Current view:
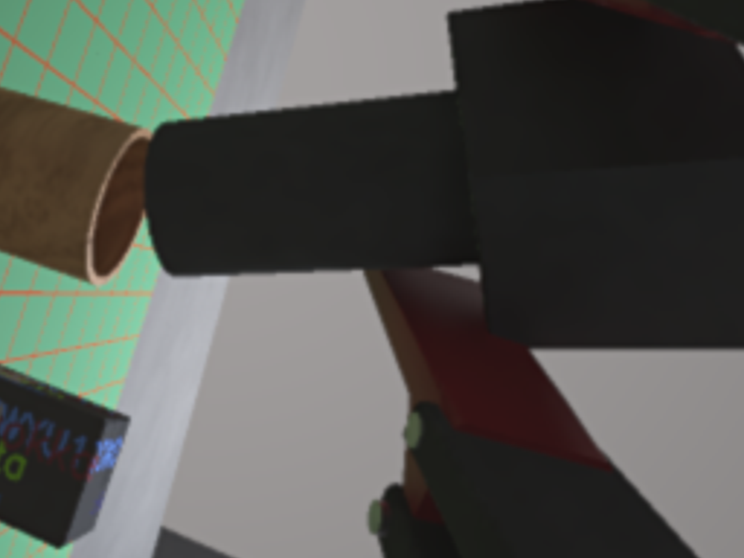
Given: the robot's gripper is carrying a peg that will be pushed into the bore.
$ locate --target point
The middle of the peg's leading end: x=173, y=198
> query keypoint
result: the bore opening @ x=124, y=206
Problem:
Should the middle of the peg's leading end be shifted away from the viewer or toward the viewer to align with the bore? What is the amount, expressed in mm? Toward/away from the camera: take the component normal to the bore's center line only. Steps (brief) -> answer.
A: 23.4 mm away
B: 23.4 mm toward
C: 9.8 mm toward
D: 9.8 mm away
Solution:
Leading end at x=173, y=198, bore at x=124, y=206
Gap along the axis ≈ 12.5 mm
Pushed straight in, it lands at x=117, y=180
Its miss has a component of 14.7 px toward the viewer
Scale that way ≈ 1.5 px/mm
Offset = 14.7 / 1.5 = 9.8 mm
So: D
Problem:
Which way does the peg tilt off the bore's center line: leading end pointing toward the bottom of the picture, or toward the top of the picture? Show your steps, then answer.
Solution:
Leading end at x=173, y=198
50 mm back along its center line: x=433, y=178
If it were straight, that would be at x=426, y=276
The difference has a component of 93.2 px toward the top of the picture
At about 5.53 px/mm, that's 93.2 / 5.53 = 16.9 mm
Its tail end leans asin(16.9 / 50) = 20° that way, so its leading end points toward the bottom of the picture
So: Down
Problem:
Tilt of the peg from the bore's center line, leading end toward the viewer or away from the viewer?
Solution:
Away
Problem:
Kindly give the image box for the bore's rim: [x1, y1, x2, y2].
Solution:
[91, 136, 153, 277]
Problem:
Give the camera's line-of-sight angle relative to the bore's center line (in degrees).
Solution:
72°
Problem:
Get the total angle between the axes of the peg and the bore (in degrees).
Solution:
21°
